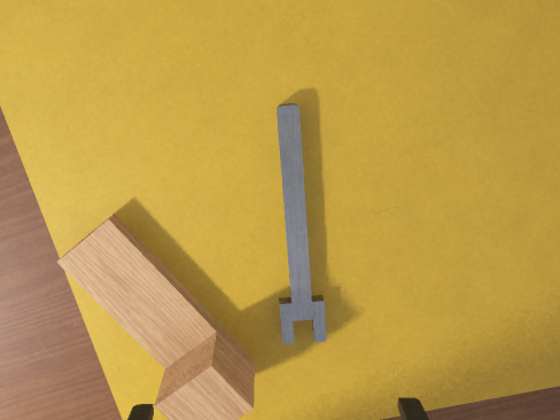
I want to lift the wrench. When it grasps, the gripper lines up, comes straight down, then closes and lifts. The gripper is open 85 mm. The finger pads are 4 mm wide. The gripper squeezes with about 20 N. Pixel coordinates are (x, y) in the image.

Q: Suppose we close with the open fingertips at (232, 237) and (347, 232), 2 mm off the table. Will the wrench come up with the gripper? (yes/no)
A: yes
